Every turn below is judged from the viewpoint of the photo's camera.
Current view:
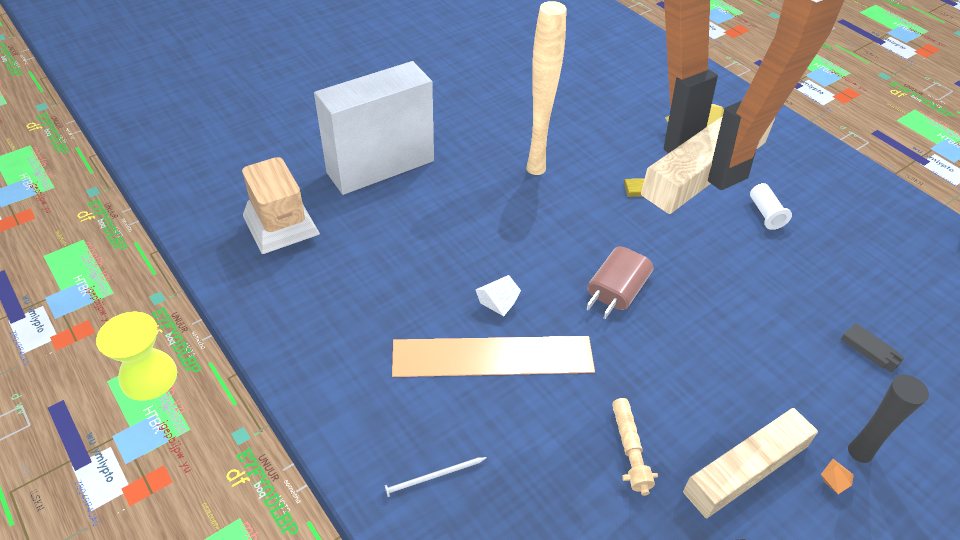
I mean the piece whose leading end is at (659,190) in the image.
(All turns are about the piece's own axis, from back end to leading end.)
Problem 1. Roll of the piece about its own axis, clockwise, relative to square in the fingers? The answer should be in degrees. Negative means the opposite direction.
6.3
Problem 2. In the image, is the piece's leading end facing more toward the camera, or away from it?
toward
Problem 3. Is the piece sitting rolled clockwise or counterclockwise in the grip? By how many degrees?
6.3° clockwise
